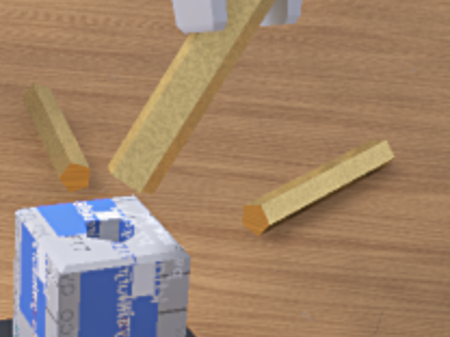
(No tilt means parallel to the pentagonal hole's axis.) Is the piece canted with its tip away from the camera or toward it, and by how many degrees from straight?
Tip toward the camera, 12°
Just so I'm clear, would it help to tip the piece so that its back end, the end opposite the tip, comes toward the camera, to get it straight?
Yes
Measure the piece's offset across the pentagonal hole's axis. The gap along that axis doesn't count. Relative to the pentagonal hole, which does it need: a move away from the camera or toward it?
away
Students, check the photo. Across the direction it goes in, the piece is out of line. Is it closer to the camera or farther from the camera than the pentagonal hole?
Closer
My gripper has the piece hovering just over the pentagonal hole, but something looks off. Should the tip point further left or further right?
Further right.
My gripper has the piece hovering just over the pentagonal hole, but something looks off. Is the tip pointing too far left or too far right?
Too far left.
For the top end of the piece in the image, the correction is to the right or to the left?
left
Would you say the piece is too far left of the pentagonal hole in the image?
No
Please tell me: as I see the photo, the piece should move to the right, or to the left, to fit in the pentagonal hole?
To the left
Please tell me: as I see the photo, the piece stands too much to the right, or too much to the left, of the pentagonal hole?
Too much to the right
